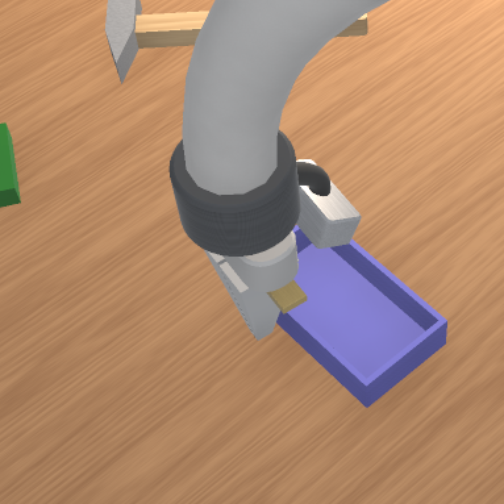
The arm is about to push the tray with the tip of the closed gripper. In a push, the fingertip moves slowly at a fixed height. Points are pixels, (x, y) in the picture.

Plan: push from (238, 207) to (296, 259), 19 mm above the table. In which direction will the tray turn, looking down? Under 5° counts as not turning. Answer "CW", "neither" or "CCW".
neither
